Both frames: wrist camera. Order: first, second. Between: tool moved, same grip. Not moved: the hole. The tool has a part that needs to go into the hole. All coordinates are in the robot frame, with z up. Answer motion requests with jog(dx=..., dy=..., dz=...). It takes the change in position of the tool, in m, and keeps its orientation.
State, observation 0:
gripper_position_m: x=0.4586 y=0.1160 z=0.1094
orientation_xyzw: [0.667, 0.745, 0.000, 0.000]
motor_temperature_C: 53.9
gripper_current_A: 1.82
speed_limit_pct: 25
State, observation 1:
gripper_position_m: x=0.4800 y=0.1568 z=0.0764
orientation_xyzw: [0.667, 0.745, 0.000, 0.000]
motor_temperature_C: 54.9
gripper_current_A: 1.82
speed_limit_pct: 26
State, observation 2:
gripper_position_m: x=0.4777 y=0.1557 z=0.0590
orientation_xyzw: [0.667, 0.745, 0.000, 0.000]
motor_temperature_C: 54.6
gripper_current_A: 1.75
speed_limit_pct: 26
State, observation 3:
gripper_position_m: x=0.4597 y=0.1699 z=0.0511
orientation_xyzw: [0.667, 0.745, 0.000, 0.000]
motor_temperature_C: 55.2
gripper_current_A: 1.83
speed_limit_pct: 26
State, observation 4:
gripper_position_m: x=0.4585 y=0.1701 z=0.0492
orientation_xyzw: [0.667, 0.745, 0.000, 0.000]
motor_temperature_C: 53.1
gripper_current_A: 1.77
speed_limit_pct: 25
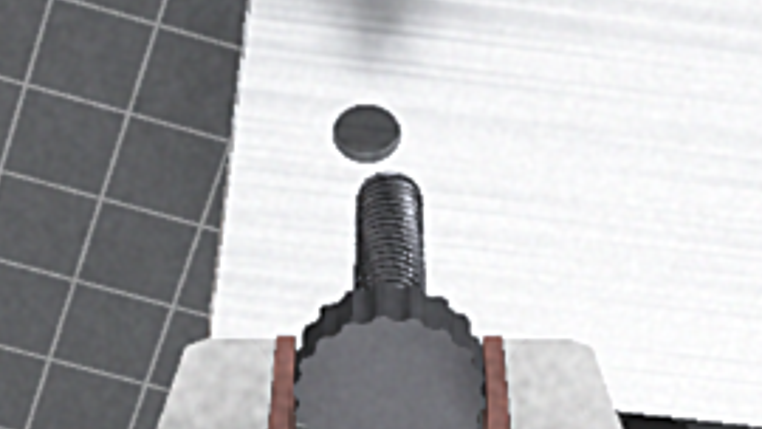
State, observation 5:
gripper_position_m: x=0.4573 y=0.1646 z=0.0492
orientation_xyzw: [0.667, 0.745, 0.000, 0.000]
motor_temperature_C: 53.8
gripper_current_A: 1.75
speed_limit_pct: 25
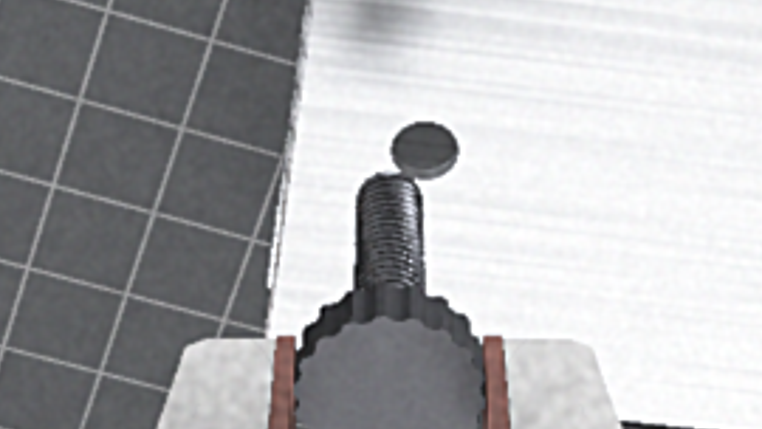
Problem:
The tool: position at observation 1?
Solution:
x=0.4800 y=0.1568 z=0.0764
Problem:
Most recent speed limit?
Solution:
25%
